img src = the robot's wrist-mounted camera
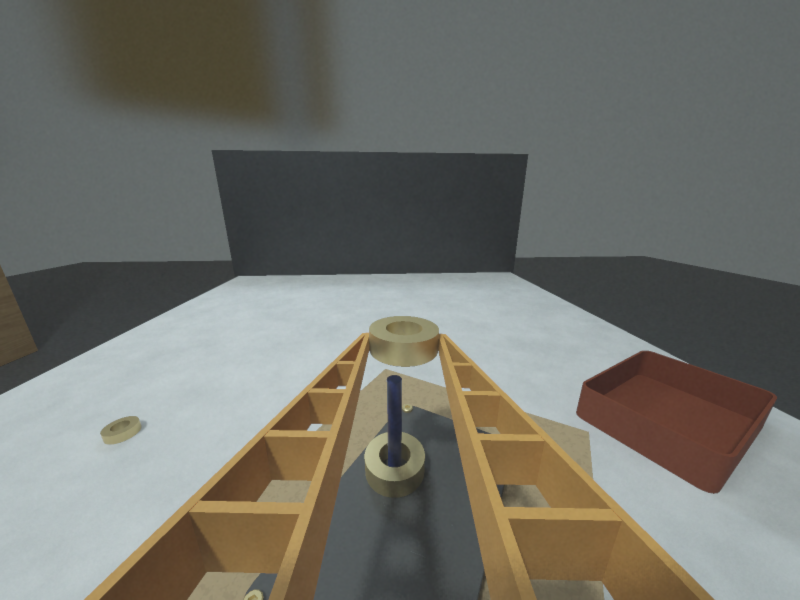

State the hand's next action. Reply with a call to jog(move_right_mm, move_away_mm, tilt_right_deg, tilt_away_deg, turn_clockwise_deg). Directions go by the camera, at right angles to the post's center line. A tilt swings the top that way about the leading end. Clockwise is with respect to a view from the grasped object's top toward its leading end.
jog(-3.9, -0.9, -1, -1, 0)

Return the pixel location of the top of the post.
(394, 379)

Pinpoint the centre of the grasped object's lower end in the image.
(403, 349)

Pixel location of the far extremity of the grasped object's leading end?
(403, 335)

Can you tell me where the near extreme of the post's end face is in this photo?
(394, 383)

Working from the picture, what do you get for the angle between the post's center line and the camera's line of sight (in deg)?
56 degrees

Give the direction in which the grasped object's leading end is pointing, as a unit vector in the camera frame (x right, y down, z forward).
[-0.02, 0.96, 0.29]

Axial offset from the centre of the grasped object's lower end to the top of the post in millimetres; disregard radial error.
13 mm

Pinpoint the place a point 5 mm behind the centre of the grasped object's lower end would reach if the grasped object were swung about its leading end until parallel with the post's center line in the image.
(403, 338)

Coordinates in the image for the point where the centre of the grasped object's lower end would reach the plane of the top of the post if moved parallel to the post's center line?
(403, 377)
